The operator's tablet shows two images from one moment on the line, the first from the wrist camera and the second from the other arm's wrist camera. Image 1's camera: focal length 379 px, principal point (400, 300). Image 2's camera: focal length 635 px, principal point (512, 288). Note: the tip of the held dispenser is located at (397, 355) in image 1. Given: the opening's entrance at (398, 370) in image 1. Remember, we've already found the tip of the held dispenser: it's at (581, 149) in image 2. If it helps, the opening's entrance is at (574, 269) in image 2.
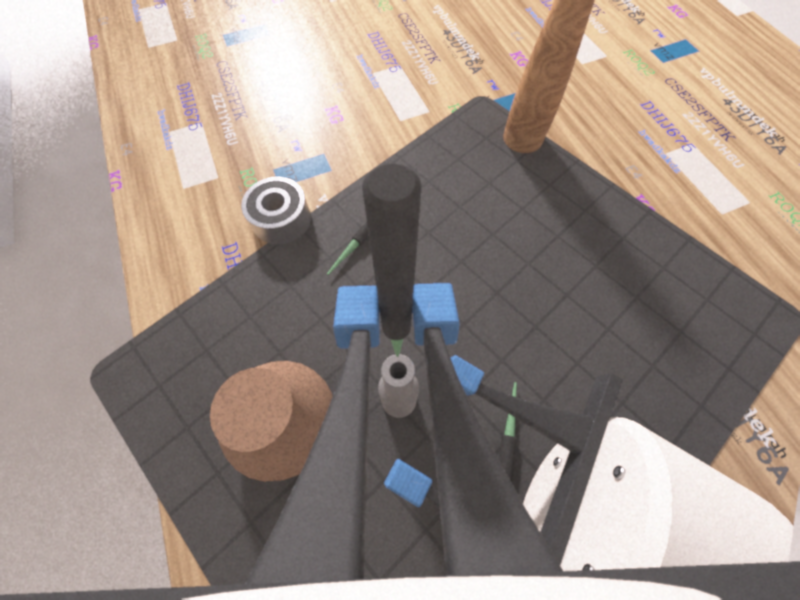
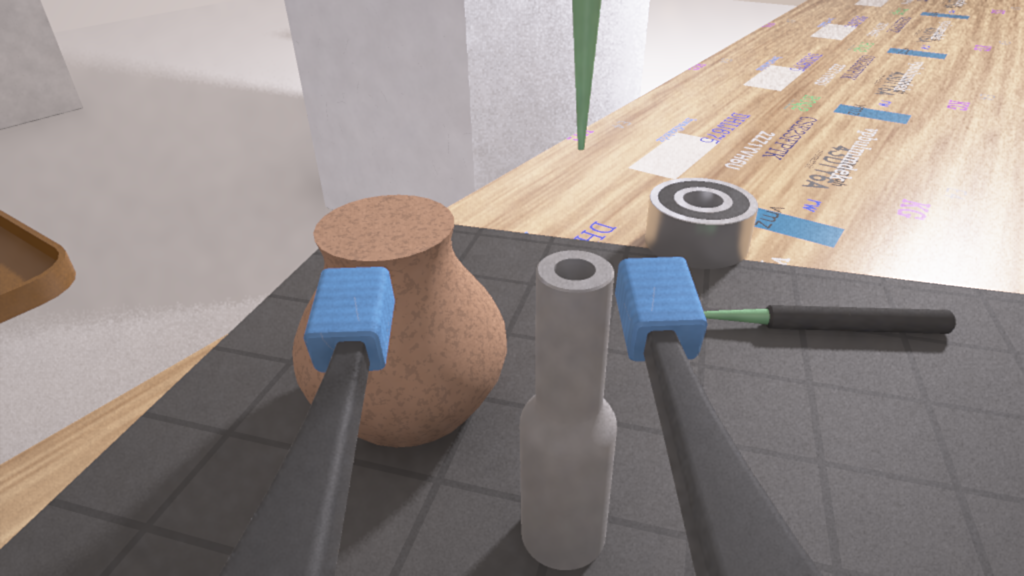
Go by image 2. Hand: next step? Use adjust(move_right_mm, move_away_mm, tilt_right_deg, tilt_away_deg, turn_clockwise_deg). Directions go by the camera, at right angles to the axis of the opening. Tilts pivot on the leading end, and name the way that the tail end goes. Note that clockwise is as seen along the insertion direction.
adjust(-0.2, -0.3, 0, 0, 0)
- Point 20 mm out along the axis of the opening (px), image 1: (397, 358)
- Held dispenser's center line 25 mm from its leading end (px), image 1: (396, 335)
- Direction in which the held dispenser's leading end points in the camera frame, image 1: [0.00, 0.39, 0.92]
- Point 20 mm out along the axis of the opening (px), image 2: (579, 172)
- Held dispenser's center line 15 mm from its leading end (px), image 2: (584, 59)
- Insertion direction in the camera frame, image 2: [0.02, 0.83, 0.56]
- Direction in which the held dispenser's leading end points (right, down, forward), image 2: [0.02, 0.83, 0.56]
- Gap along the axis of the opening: 24.1 mm
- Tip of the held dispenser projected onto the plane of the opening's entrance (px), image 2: (575, 268)
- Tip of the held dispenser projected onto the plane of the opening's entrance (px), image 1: (397, 369)
